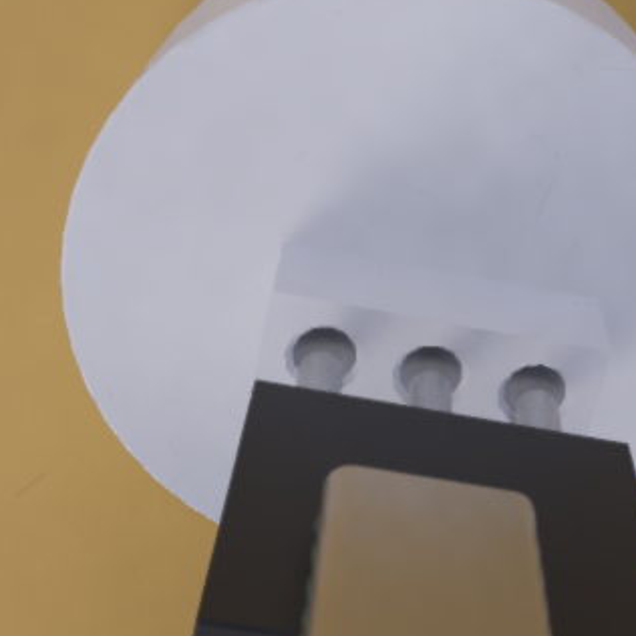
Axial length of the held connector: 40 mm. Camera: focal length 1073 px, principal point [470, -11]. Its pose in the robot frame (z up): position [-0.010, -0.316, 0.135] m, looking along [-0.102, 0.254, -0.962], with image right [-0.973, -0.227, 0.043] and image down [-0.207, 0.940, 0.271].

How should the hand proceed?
It's lined up and straight, so push it straight in.
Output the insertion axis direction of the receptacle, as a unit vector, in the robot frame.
[0.00, 0.00, -1.00]
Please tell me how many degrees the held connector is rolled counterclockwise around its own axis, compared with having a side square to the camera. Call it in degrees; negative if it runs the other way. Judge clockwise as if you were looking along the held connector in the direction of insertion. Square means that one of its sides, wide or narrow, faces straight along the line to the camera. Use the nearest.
-13
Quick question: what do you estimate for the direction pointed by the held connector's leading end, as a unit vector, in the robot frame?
[0.00, 0.00, -1.00]
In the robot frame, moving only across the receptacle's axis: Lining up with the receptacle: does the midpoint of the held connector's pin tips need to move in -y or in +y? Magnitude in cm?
-y, 0.02 cm
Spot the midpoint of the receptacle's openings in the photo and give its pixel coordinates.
[430, 377]
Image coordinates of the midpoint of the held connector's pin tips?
[429, 389]
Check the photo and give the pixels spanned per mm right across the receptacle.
9.0
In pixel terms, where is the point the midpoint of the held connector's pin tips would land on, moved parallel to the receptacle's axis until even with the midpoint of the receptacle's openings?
[429, 378]
